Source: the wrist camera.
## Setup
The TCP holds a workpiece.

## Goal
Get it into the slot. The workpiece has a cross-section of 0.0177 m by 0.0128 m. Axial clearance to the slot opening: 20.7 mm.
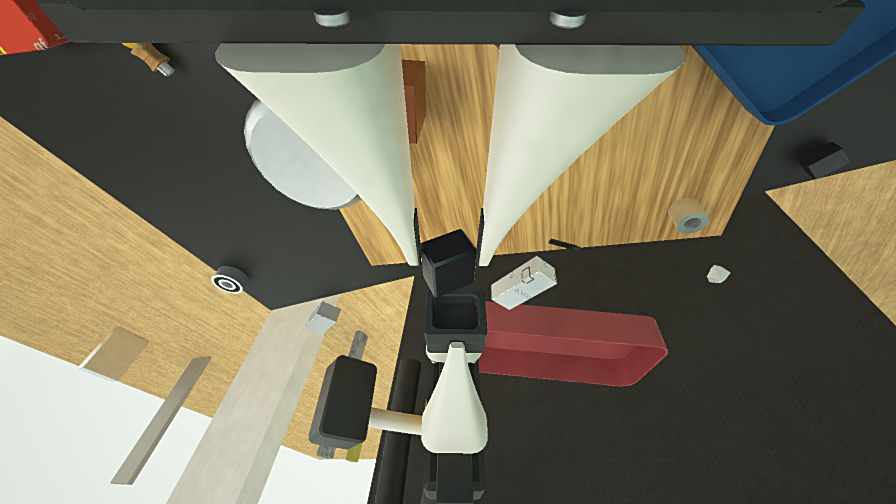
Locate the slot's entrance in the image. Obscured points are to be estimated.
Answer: [455, 311]

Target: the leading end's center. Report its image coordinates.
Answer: [448, 279]

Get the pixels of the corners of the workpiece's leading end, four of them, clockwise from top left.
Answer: [425, 276], [459, 263], [472, 282], [436, 297]

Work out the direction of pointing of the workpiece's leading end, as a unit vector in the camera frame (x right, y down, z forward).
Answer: [0.01, 0.65, 0.76]

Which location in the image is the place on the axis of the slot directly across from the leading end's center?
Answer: [456, 287]

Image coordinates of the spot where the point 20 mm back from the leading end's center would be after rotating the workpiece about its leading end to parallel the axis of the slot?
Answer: [448, 250]

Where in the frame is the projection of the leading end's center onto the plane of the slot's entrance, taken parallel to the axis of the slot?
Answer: [448, 303]

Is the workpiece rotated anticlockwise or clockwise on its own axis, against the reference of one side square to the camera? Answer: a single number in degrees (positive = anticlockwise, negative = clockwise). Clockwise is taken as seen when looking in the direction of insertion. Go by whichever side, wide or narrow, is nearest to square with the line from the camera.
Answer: 25.0

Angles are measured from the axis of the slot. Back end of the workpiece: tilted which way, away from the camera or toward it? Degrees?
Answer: Away from the camera, 3.8°

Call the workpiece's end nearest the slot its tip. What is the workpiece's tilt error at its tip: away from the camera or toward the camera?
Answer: The tip is off by 3.8° toward the camera.

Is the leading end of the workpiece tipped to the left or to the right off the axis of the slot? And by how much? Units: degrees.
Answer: Right, 0.9°

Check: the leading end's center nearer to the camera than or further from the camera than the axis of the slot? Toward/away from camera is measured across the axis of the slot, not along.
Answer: Further

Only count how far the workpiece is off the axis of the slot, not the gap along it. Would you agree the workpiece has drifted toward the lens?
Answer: No

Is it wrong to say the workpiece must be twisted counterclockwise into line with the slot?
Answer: Yes

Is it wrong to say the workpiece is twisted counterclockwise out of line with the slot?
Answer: No

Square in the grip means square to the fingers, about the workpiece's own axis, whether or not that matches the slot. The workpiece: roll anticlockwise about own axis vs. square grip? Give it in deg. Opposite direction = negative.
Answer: 26.2
